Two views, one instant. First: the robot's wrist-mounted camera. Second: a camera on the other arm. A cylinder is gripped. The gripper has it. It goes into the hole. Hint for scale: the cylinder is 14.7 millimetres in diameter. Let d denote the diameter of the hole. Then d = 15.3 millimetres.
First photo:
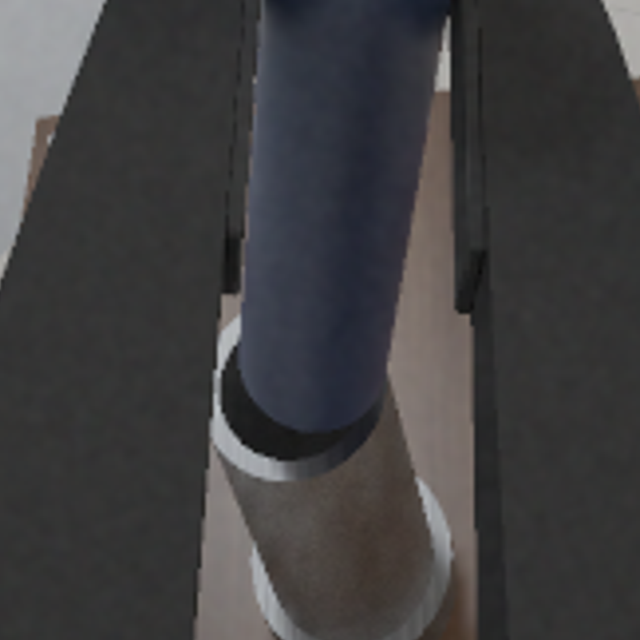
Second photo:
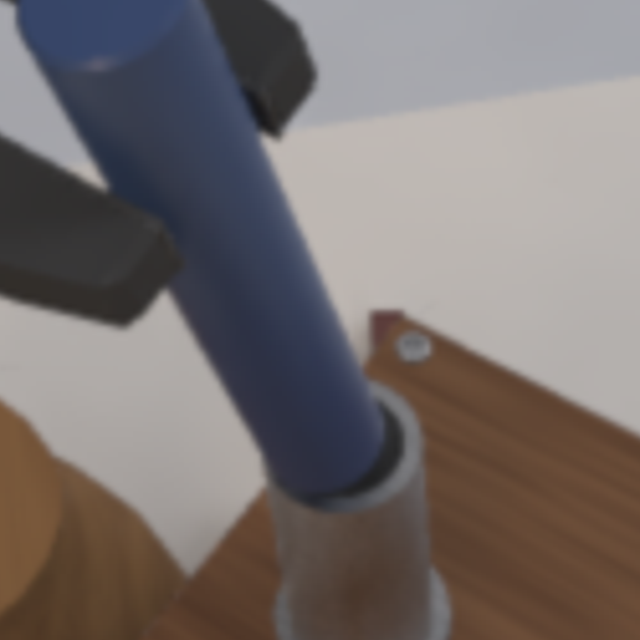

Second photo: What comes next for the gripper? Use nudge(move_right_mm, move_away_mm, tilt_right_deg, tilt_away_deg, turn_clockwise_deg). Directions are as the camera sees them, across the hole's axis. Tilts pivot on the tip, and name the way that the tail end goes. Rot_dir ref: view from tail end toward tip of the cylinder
nudge(2.0, 2.0, 8, 9, 0)
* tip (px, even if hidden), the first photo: (312, 360)
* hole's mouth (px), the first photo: (293, 383)
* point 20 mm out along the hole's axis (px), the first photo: (258, 280)
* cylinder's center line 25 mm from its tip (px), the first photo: (328, 225)
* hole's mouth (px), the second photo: (340, 442)
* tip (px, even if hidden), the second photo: (322, 435)
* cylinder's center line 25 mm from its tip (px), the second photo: (274, 340)
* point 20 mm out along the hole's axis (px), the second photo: (327, 341)
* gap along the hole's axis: 4.9 mm
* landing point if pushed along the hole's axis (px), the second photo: (325, 458)
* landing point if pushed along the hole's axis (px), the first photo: (320, 384)
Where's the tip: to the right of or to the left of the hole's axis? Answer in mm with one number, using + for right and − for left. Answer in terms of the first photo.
2.6
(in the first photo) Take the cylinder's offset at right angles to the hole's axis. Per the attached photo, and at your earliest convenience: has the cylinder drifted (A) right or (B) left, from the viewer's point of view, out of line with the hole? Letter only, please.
A
